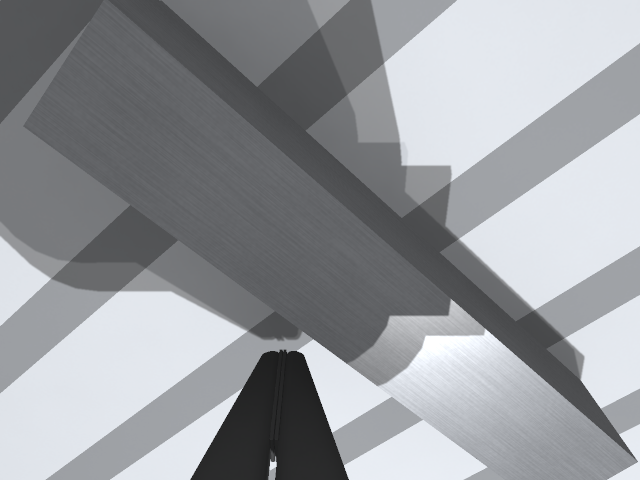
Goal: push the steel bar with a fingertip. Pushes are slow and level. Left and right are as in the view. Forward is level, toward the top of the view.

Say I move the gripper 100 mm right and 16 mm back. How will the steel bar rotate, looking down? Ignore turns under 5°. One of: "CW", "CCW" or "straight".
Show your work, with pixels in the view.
The push goes from [283, 359] to [628, 400].
In the view, it goes mostly right.
The center of mass is at [380, 288]. Projected to the push's height, it's at [377, 276].
The push's line passes below the center of mass.
Pushing right, below the center of mass, turns it counterclockwise.
Answer: CCW

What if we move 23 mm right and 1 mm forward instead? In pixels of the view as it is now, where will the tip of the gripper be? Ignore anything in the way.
[366, 357]
